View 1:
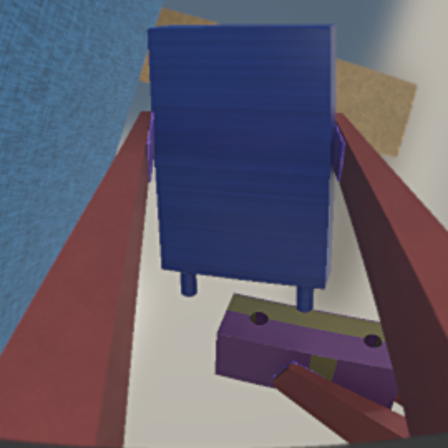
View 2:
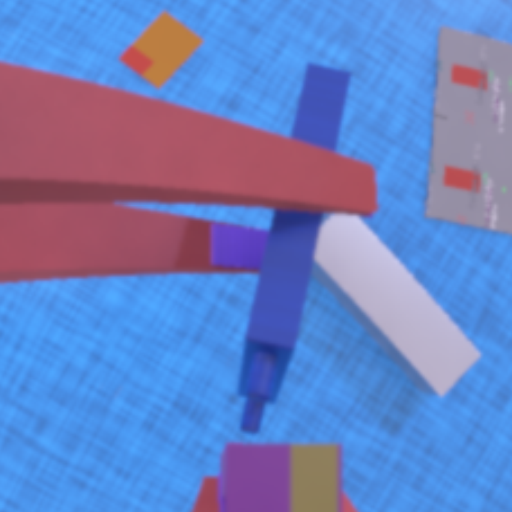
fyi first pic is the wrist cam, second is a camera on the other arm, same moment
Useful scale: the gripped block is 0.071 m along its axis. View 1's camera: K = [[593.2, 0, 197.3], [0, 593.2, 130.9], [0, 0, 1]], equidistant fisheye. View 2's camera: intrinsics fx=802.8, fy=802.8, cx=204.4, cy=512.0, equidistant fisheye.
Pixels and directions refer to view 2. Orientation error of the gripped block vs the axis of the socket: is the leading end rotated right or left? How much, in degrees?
12° left

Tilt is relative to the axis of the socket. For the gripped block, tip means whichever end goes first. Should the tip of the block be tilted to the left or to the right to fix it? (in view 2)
The tip should be tilted to the right.

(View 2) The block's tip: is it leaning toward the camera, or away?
toward

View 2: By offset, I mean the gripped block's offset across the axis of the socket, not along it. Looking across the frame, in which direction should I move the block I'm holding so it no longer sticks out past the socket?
To the right.

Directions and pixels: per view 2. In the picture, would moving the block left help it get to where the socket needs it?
No

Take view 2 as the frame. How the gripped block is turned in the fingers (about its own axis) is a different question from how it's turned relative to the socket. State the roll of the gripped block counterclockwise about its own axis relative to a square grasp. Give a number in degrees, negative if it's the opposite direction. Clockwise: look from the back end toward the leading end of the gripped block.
-20

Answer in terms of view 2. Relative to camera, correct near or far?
Near
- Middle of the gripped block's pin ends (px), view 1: (245, 302)
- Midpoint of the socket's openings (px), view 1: (315, 330)
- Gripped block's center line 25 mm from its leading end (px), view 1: (244, 215)
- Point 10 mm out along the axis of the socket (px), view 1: (320, 304)
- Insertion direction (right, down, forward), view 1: [0.00, 0.88, 0.47]
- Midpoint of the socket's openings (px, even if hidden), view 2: (272, 450)
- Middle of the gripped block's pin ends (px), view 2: (252, 418)
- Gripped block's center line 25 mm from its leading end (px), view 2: (277, 303)
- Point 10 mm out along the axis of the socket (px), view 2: (272, 393)
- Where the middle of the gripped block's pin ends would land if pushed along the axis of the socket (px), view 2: (252, 454)
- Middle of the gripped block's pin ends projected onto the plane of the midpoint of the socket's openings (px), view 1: (243, 321)

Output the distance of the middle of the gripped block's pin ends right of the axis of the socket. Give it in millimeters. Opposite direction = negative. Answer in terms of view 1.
-19.7

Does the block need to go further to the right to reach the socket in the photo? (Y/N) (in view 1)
Y
